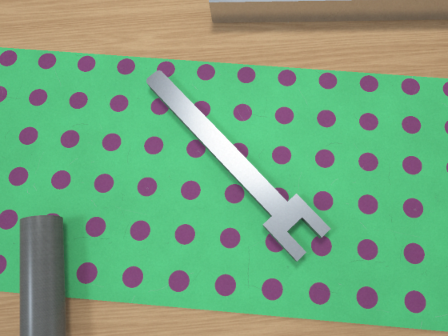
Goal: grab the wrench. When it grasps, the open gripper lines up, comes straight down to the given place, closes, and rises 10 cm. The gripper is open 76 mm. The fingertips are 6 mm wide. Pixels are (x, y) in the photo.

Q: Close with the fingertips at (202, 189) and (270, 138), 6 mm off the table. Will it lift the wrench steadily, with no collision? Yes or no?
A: Yes
